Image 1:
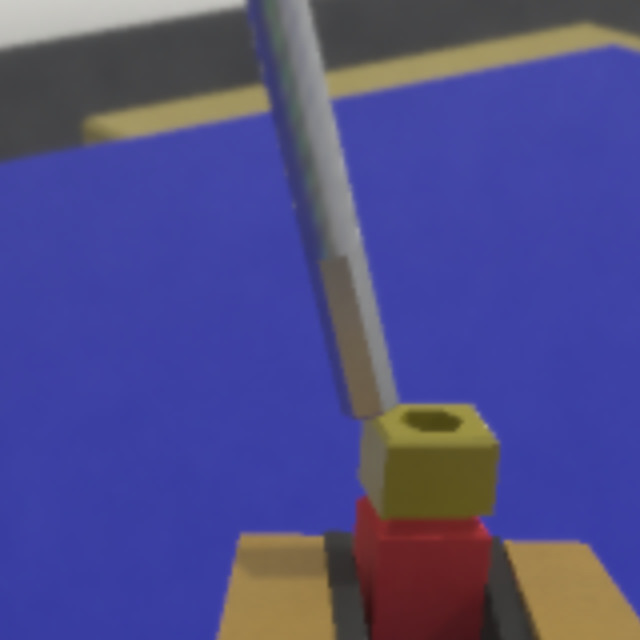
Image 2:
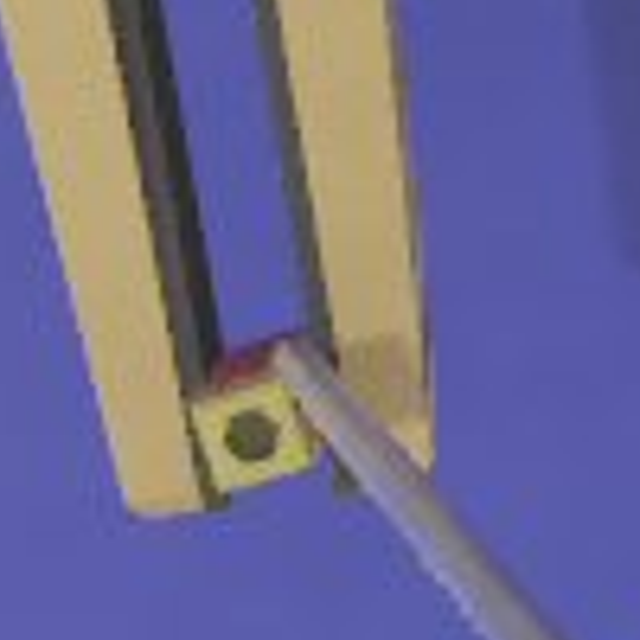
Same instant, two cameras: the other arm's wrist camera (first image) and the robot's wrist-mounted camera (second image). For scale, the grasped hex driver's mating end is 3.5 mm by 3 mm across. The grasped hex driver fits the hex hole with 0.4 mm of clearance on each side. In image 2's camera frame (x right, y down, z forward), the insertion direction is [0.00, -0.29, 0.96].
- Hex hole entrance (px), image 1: [431, 420]
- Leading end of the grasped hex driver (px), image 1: [371, 412]
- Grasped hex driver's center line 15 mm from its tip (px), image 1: [315, 170]
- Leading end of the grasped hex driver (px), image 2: [293, 358]
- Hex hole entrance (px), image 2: [251, 436]
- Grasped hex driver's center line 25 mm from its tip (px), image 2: [373, 454]
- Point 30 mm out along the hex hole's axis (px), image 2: [204, 530]
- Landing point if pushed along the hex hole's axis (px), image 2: [296, 352]
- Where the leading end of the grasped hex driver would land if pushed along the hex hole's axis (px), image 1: [368, 450]
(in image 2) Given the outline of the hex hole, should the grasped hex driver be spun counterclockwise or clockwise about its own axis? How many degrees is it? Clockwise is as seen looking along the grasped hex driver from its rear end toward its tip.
Hard to tell from this view: somewhere between 13° clockwise and 19° counterclockwise. I'd look again from closer, or from another side.
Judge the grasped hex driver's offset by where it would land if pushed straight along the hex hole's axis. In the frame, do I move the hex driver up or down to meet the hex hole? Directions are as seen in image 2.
down
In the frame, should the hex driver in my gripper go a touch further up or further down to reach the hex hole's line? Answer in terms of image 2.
down
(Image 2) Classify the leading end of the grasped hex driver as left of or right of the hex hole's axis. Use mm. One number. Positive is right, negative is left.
3
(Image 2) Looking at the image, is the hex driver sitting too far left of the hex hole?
No
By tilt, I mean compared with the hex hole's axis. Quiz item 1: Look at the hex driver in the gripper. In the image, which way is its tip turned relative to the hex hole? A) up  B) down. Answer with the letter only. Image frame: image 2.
A
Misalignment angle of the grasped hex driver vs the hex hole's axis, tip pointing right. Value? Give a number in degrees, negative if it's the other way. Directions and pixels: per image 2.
-17
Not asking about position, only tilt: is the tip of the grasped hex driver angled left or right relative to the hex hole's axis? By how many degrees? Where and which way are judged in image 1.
17° right
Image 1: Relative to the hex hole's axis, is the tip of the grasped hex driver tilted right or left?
Right
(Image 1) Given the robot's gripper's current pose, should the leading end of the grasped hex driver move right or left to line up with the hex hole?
Right
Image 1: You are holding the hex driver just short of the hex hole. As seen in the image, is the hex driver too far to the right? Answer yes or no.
No
